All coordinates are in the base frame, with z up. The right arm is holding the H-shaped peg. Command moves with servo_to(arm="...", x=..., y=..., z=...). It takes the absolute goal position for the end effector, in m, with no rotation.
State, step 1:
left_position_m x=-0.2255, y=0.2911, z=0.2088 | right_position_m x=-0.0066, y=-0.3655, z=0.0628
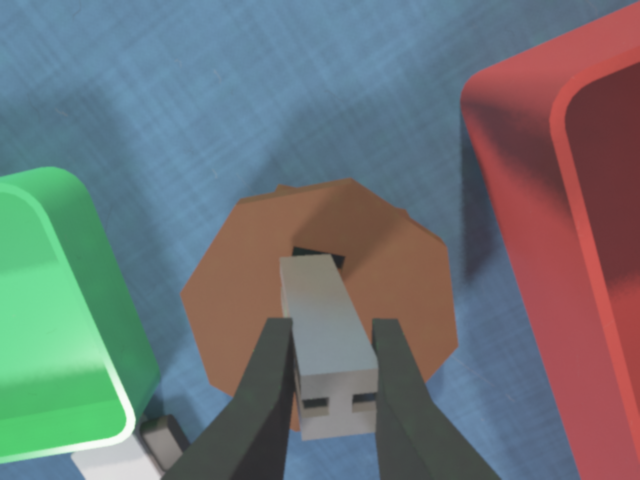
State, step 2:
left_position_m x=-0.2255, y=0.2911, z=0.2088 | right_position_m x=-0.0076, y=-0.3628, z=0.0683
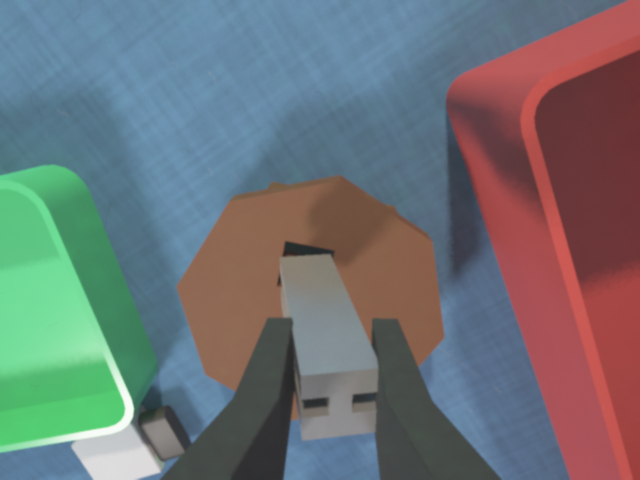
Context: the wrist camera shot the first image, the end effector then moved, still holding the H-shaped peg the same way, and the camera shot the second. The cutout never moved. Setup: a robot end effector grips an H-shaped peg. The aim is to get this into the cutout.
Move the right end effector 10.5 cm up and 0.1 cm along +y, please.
servo_to(arm="right", x=-0.0076, y=-0.3618, z=0.1733)
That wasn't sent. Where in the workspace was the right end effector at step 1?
x=-0.0066, y=-0.3655, z=0.0628
